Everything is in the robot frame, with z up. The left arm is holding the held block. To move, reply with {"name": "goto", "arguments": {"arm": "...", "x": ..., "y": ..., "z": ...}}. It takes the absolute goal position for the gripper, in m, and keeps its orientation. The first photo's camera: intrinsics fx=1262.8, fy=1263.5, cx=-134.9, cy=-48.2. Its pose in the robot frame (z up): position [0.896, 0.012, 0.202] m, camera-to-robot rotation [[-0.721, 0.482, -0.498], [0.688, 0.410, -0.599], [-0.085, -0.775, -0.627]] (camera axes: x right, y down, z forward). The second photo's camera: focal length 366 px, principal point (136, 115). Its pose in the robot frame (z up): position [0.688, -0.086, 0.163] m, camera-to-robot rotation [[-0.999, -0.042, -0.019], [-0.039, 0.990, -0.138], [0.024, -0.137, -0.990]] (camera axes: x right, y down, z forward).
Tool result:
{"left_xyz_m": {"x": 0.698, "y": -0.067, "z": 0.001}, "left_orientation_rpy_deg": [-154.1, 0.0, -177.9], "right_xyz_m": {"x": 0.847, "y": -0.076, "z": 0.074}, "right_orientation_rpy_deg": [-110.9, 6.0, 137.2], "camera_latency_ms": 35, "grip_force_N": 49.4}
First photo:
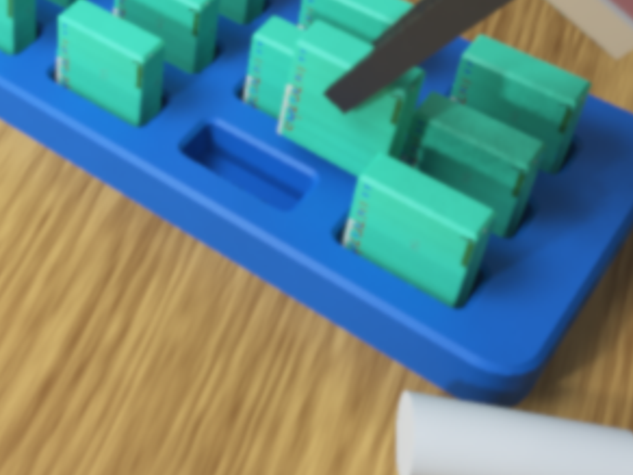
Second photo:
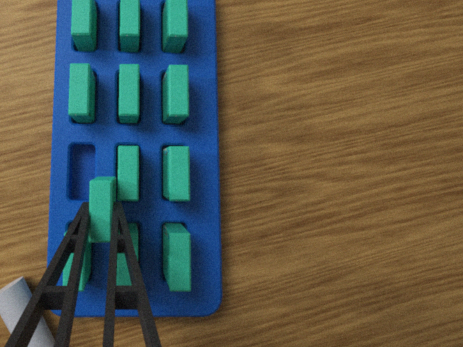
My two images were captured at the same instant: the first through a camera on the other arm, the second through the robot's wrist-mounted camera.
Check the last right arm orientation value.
[-110.9, 6.0, 137.2]
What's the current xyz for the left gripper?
{"x": 0.698, "y": -0.067, "z": 0.001}
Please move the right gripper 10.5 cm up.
{"name": "goto", "arguments": {"arm": "right", "x": 0.847, "y": -0.076, "z": 0.179}}
